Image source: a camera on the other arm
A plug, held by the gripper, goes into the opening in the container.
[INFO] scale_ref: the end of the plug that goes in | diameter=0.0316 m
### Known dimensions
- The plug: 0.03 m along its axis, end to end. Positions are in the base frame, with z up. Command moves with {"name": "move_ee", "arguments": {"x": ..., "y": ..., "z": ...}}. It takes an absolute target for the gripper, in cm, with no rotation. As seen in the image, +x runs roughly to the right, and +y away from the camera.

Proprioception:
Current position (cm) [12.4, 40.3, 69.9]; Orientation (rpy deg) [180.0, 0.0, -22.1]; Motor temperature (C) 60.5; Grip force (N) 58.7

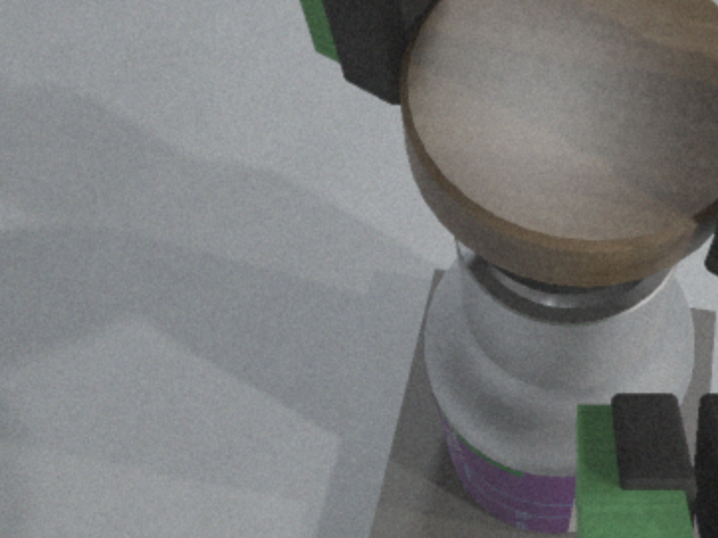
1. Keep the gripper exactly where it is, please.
{"name": "move_ee", "arguments": {"x": 12.4, "y": 40.3, "z": 69.9}}
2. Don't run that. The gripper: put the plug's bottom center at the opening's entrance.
{"name": "move_ee", "arguments": {"x": 12.5, "y": 40.8, "z": 68.6}}
